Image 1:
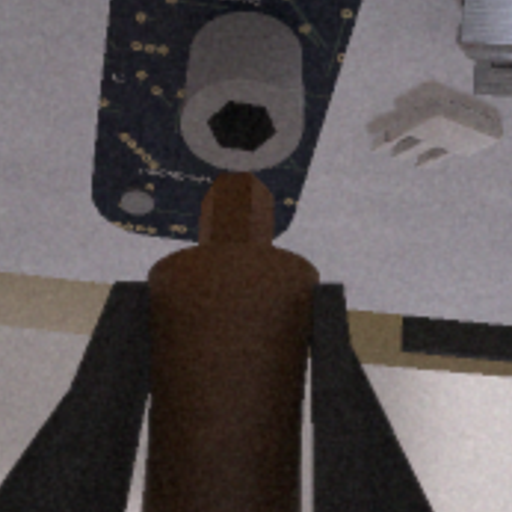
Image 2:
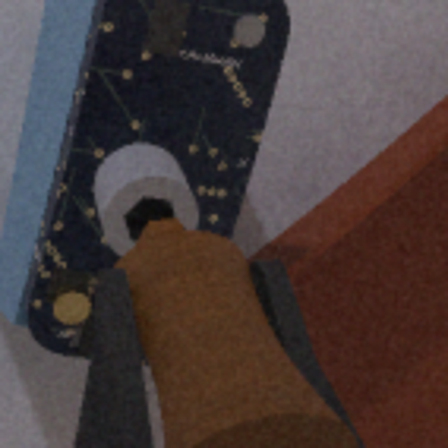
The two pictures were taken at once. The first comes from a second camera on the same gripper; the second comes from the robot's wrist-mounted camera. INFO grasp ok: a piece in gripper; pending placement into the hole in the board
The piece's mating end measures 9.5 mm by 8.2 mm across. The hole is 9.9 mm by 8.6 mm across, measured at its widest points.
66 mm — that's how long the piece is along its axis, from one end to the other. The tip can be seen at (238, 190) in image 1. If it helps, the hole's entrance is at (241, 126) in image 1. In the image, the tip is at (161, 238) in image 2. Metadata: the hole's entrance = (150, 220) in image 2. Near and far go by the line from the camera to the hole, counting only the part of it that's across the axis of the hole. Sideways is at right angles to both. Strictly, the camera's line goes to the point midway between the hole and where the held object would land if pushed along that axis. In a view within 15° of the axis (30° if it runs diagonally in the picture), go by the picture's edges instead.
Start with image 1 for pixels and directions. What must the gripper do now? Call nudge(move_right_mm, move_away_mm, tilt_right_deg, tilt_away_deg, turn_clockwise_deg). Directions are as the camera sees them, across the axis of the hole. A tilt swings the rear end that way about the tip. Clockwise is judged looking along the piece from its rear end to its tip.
nudge(-0.1, -1.6, 0, -3, 16)

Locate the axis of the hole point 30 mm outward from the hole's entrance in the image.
(232, 297)

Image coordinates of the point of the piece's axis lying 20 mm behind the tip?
(230, 315)

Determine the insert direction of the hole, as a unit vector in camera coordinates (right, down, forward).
[-0.02, -0.77, 0.64]

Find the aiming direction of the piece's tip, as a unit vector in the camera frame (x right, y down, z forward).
[-0.01, -0.80, 0.60]

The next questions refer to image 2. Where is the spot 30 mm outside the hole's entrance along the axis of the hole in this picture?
(181, 304)

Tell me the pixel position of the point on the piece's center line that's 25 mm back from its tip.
(192, 306)

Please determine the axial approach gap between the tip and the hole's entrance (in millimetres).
10.7

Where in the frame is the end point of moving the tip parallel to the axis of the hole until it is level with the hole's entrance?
(151, 212)

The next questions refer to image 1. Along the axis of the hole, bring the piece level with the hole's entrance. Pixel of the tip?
(241, 135)
